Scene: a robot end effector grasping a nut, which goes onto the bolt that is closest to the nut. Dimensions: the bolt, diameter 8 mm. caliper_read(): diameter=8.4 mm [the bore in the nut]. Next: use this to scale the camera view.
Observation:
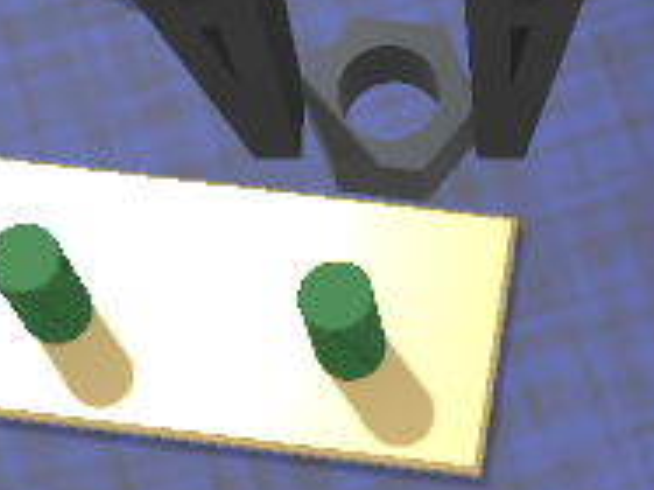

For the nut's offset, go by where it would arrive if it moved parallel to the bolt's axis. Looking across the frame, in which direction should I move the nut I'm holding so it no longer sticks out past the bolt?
To the left.
